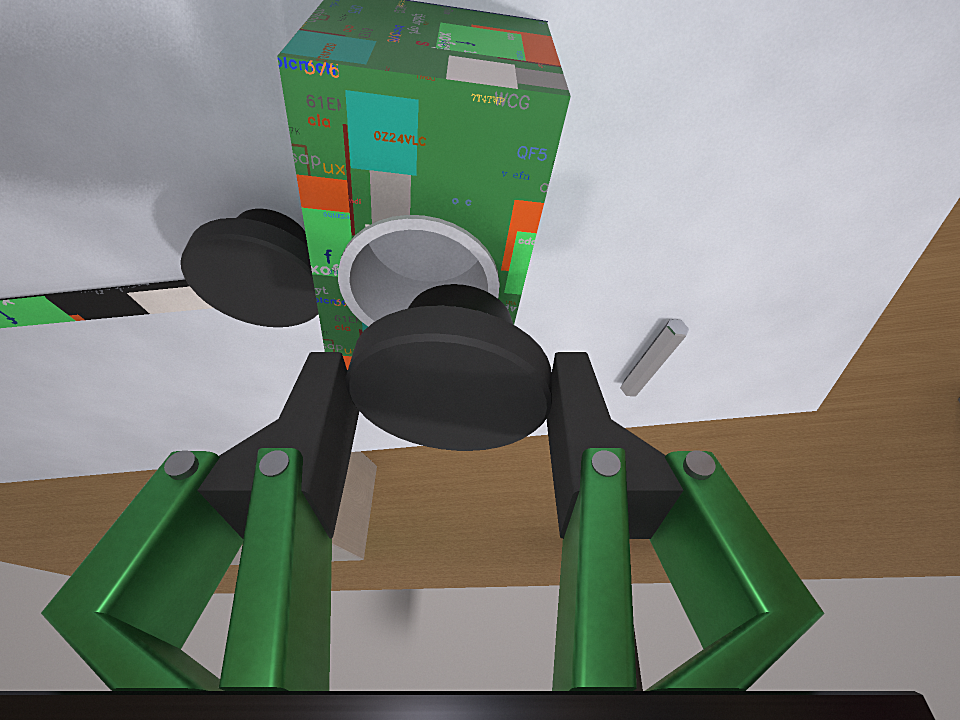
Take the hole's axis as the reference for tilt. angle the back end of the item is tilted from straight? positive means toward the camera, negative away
-4.7°
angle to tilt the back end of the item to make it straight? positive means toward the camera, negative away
+4.7°
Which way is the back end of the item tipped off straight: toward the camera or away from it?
The back end is tipped away from the camera.
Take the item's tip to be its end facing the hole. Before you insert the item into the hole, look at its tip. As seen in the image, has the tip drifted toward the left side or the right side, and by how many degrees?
The right side, 4.2 degrees
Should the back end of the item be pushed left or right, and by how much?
Right, 4.2°
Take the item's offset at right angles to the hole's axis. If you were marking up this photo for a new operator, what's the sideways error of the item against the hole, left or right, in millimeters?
Right, 10.0 mm
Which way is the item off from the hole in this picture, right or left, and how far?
Right, 10.0 mm
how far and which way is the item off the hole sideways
10.0 mm right
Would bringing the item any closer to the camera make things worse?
No
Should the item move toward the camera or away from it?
toward
